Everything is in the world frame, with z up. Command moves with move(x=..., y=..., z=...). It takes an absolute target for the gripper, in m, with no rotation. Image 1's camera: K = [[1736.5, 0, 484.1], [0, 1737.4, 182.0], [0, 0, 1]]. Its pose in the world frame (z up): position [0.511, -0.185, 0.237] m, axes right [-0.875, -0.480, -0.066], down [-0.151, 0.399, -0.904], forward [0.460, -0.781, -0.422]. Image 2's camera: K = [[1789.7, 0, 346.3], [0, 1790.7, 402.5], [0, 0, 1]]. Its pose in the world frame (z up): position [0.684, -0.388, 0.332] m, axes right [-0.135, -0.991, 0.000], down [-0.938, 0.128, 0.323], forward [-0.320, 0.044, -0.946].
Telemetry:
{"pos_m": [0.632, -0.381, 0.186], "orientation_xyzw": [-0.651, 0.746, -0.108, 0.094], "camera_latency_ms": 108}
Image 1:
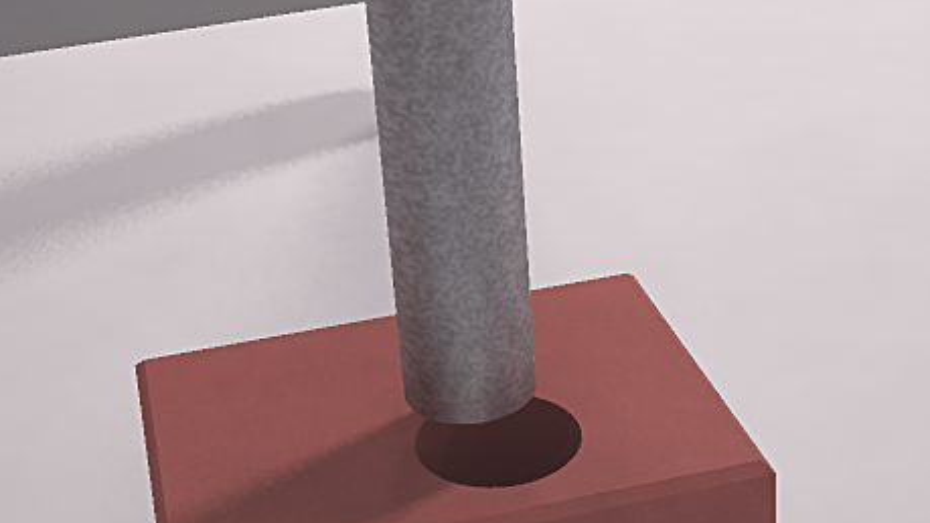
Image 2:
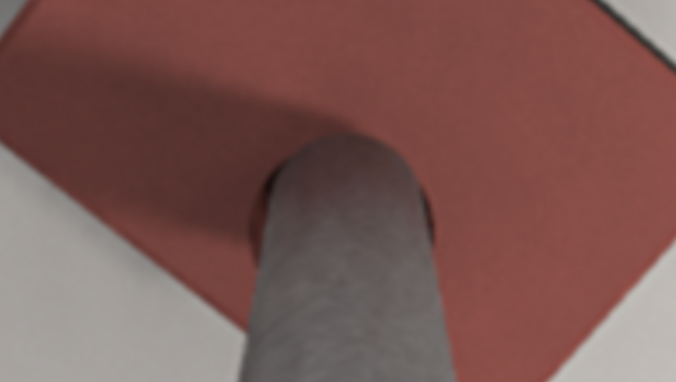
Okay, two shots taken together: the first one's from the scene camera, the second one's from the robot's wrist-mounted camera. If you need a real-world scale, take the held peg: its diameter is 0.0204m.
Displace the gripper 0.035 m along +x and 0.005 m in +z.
move(x=0.667, y=-0.381, z=0.191)

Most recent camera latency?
108 ms

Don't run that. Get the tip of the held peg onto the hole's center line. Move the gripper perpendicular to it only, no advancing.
move(x=0.627, y=-0.380, z=0.186)
